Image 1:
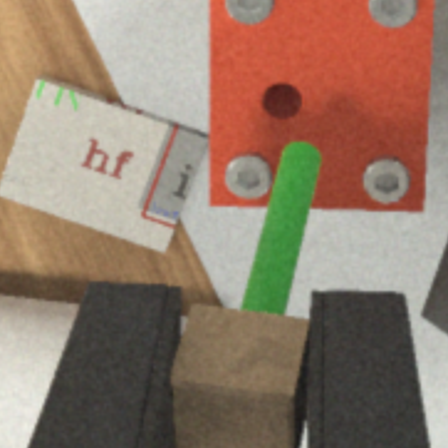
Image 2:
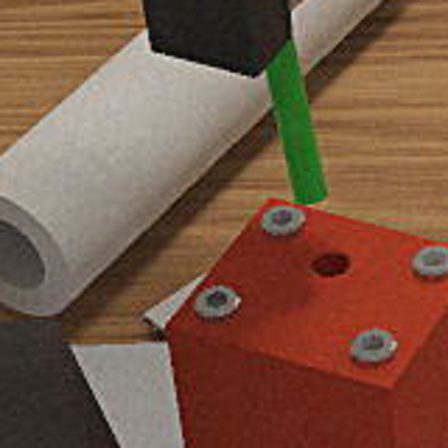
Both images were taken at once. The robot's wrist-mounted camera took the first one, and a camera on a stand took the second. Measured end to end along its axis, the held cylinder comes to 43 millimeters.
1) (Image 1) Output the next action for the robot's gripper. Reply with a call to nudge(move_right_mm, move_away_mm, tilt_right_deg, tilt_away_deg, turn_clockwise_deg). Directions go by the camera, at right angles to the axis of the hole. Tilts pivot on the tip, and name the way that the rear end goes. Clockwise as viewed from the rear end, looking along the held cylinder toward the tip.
nudge(-3.0, 0.0, 8, -12, 0)
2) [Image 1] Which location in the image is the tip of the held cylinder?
x=301, y=157
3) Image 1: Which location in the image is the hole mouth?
x=282, y=102
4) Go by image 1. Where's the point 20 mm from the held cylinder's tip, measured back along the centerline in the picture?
x=272, y=271
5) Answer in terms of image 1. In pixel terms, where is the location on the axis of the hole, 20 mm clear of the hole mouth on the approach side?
x=276, y=173
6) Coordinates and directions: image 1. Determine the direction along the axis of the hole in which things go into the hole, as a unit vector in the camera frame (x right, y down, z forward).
[0.03, -0.27, 0.96]
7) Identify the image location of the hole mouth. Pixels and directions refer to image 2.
x=331, y=263
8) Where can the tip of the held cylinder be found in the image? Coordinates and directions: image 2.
x=311, y=196
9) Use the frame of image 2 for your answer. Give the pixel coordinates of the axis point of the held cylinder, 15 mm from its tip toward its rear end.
x=290, y=105
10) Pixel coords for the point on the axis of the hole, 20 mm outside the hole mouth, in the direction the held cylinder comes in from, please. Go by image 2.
x=319, y=160
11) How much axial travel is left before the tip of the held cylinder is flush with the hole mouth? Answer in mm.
15 mm
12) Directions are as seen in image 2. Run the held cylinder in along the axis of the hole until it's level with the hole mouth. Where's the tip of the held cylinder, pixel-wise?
x=320, y=276
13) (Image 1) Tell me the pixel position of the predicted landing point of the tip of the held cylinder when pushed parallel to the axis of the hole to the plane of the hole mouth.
x=304, y=103
